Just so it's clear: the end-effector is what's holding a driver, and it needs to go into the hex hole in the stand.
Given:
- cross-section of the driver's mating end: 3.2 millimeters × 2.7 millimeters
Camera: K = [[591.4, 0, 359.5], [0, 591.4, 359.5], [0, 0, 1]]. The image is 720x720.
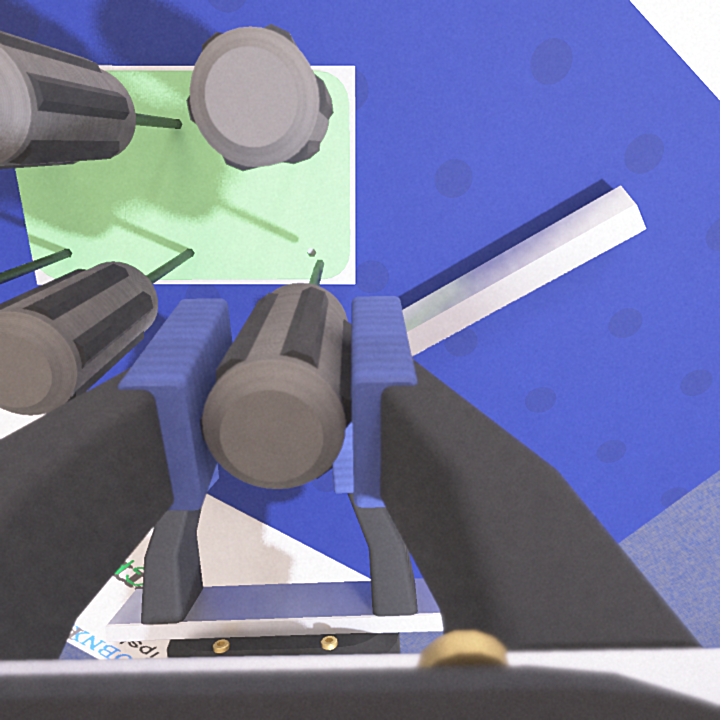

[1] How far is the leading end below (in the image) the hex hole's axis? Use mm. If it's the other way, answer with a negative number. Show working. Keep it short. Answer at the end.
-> Leading end at [319, 263], hex hole at [311, 252]
Gap along the axis ≈ 21.6 mm
Pushed straight in, it lands at [323, 252]
Its miss has a component of 0.5 px toward the top of the picture
Scale that way ≈ 2.76 px/mm
Offset = 0.5 / 2.76 = 0.2 mm
Final answer: -0.2

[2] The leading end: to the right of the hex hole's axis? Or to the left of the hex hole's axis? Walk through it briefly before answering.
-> Leading end at [319, 263], hex hole at [311, 252]
Gap along the axis ≈ 21.6 mm
Pushed straight in, it lands at [323, 252]
Its miss has a component of 11.3 px to the right
Scale that way ≈ 2.76 px/mm
Offset = 11.3 / 2.76 = 4.1 mm
Final answer: right
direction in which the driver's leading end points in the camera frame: [-0.01, -0.34, 0.94]
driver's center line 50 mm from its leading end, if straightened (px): [309, 301]
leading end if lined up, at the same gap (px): [307, 263]
